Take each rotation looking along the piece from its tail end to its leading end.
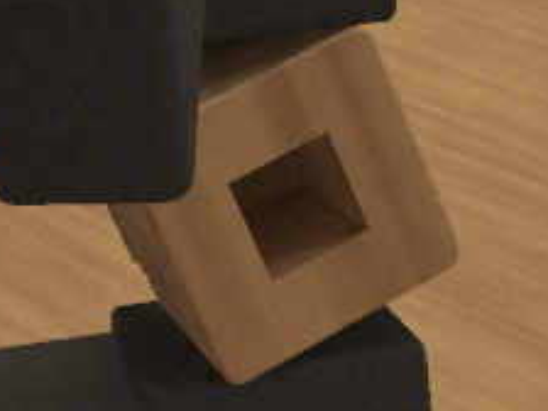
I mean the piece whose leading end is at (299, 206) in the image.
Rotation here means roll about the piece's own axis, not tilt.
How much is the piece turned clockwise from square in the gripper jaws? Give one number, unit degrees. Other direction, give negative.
19

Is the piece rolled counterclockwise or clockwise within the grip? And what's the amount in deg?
19° clockwise
